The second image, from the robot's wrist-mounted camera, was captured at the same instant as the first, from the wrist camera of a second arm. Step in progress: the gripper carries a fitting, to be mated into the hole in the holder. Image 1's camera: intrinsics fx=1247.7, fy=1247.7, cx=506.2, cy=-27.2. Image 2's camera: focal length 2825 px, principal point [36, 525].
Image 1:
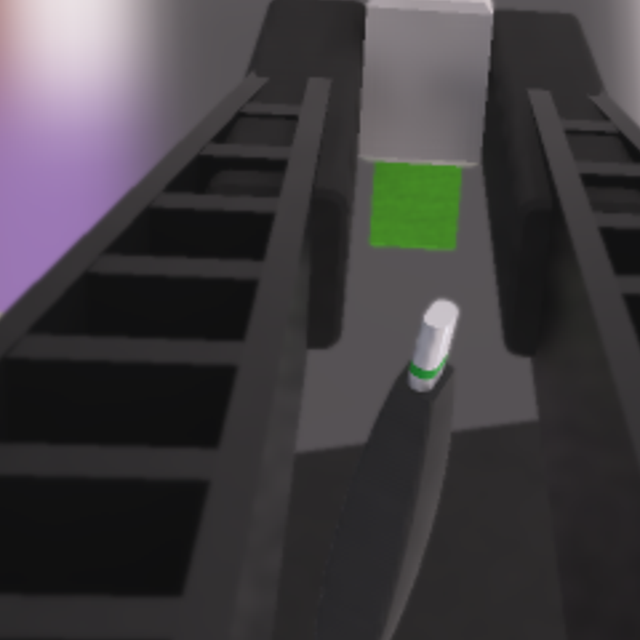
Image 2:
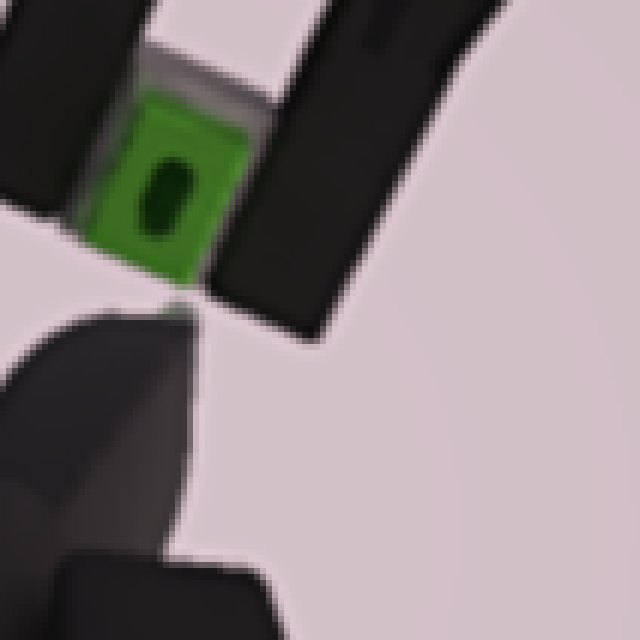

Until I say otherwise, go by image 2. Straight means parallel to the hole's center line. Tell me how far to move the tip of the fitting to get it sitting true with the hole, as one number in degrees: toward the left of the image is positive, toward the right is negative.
9°
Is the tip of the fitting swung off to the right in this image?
Yes.
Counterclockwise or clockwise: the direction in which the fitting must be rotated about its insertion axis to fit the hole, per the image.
clockwise
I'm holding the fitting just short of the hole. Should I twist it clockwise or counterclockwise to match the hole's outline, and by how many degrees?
Clockwise, 21 degrees.
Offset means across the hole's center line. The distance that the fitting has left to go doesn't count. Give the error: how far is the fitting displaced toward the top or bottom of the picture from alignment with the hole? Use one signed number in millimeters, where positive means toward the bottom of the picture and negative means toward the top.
+7 mm
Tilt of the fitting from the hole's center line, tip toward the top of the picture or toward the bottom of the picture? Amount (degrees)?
1° up
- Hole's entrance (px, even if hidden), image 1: [413, 224]
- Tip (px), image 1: [440, 313]
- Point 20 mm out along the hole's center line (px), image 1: [399, 408]
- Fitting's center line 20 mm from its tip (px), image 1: [400, 468]
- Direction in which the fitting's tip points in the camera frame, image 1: [0.23, -0.92, -0.32]
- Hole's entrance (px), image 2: [164, 198]
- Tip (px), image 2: [178, 340]
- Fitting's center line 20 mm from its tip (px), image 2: [119, 422]
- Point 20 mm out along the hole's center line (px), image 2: [163, 254]
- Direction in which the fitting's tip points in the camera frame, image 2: [0.21, -0.29, 0.93]
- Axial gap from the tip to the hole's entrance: 0.013 m
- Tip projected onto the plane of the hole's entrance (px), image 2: [178, 299]
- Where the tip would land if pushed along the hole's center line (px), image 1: [450, 199]
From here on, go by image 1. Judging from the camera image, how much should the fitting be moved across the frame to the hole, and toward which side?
3 mm toward the left
